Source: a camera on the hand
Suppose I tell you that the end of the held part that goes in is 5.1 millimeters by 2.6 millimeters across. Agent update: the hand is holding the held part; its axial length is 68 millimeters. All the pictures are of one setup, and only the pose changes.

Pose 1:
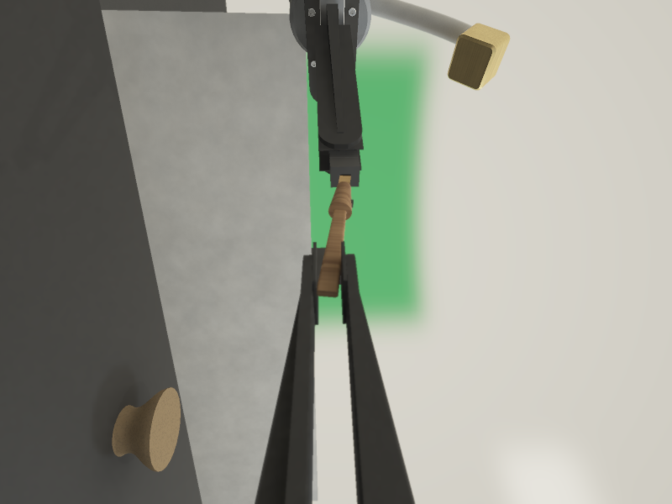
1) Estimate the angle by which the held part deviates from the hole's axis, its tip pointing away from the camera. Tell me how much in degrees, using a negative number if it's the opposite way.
1

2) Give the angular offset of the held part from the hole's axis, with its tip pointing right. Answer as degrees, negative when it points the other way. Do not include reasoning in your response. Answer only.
8

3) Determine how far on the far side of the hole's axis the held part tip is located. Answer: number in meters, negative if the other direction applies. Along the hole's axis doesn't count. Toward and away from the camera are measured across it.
-0.0038
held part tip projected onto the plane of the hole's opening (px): (344, 170)
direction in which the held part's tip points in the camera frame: [0.11, -0.69, 0.72]
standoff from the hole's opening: 0.0070 m

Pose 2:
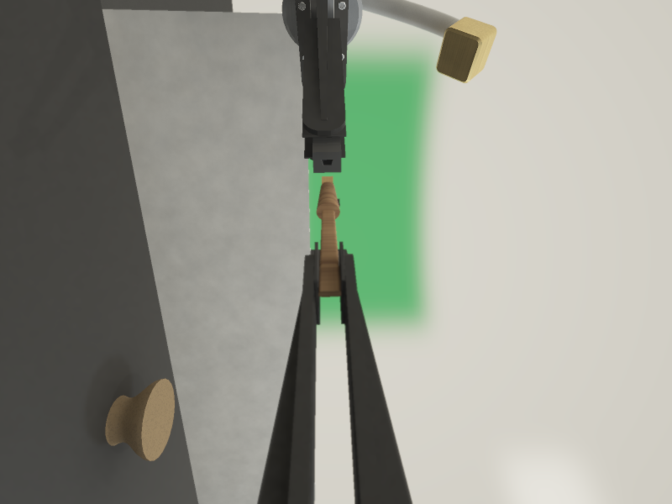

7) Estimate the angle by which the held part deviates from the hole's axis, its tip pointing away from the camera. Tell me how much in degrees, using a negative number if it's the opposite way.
0

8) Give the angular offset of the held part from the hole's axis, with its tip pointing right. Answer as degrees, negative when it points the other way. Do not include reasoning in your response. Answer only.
0

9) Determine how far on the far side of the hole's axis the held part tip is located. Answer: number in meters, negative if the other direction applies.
0.0000
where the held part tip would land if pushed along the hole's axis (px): (327, 162)
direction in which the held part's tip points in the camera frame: [-0.02, -0.69, 0.73]
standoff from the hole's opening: 0.0146 m

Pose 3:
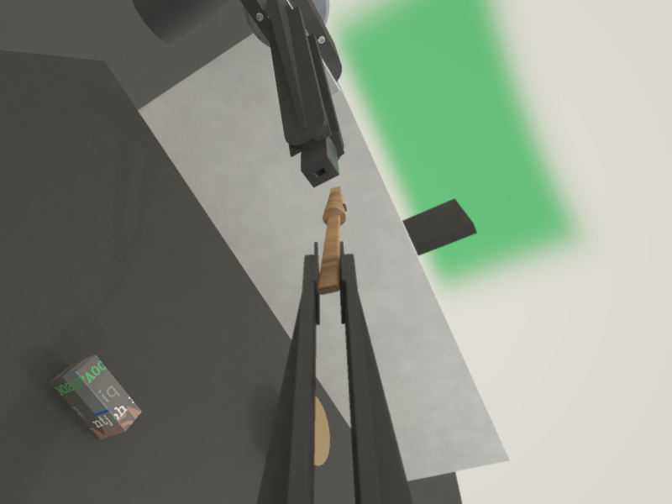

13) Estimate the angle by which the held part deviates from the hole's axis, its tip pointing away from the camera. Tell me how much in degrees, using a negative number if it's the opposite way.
10

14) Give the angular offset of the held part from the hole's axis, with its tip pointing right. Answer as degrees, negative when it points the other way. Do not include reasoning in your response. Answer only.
5

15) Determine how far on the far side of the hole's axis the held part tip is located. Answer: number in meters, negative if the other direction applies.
0.0085
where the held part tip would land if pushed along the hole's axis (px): (336, 187)
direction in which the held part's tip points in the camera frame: [0.04, -0.60, 0.80]
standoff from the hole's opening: 0.0019 m

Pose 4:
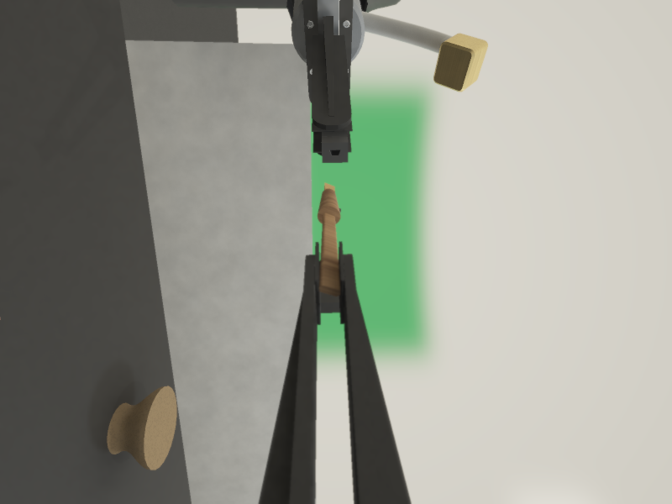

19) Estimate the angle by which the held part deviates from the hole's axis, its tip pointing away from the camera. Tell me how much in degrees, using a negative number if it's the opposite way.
0

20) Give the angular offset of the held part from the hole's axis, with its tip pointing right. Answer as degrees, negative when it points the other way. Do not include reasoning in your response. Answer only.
0

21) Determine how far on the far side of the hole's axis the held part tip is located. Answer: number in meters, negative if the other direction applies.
0.0035
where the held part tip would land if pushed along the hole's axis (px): (327, 159)
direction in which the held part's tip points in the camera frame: [-0.02, -0.63, 0.78]
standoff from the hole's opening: 0.0303 m

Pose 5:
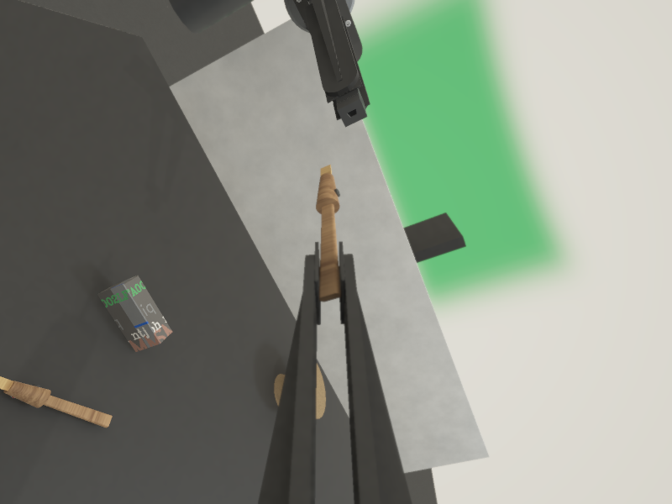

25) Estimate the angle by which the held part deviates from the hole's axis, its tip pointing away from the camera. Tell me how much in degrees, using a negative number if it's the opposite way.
-5

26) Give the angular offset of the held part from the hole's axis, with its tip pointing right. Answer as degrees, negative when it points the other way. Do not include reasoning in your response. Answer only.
1

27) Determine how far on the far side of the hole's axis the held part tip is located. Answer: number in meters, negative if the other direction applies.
-0.0022
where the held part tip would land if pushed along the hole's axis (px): (324, 113)
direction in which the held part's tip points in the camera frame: [-0.03, -0.76, 0.65]
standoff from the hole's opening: 0.0585 m

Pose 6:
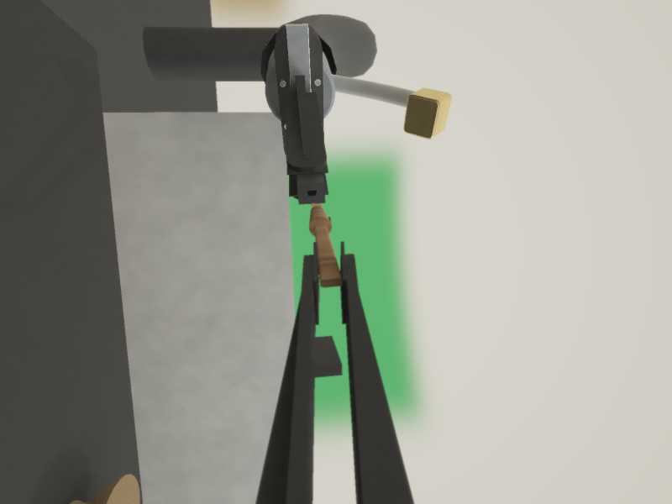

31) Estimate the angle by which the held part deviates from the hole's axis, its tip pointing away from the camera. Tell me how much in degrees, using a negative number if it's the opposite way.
1

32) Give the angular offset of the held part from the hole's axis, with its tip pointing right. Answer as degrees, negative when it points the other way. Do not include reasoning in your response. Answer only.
-1

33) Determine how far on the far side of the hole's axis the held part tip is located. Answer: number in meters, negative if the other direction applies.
0.0021
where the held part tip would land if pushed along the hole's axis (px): (314, 197)
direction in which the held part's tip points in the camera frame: [-0.12, -0.46, 0.88]
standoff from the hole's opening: 0.0128 m

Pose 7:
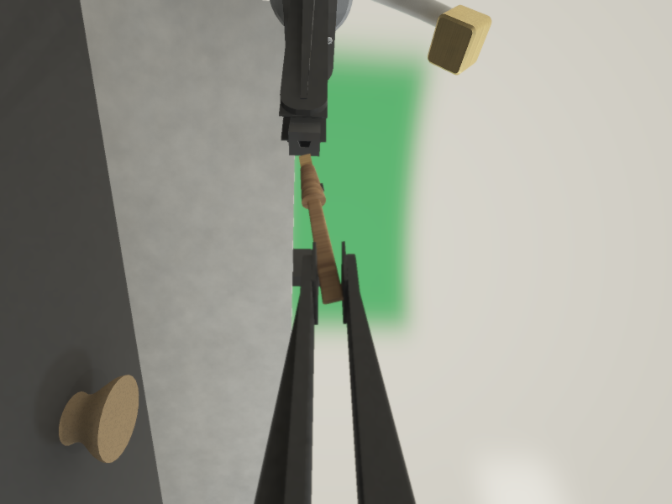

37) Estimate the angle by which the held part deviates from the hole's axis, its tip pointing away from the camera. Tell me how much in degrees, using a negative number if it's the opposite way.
-12

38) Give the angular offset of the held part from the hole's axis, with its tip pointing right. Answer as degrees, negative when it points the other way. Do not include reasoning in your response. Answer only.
-11

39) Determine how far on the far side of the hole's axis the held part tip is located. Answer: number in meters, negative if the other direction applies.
0.0009
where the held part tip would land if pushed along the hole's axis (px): (305, 146)
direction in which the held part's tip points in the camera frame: [-0.18, -0.83, 0.53]
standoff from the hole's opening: 0.0097 m

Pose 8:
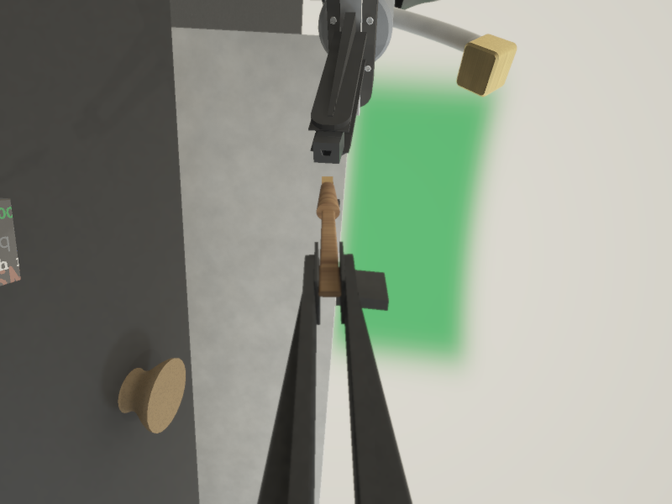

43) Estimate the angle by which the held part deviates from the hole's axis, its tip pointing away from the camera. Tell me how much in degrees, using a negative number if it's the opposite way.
-1

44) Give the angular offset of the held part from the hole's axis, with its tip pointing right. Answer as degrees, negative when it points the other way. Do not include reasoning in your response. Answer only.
-10

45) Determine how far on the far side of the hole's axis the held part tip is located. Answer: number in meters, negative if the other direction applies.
-0.0026
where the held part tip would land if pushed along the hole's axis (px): (335, 151)
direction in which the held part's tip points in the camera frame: [-0.02, -0.69, 0.73]
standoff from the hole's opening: 0.0293 m
